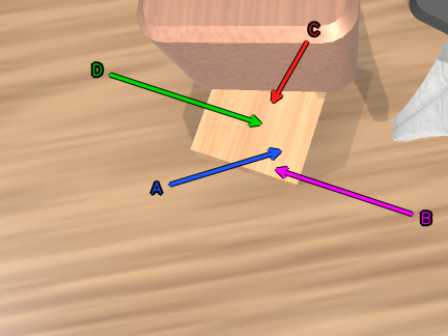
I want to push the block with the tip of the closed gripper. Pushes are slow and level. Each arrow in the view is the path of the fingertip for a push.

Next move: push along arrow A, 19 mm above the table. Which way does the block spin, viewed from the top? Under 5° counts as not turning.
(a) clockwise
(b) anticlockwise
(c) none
b

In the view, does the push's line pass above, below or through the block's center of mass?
Below it

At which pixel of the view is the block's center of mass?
(261, 120)

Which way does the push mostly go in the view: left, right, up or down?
right

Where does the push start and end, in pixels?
From (170, 184) to (278, 151)
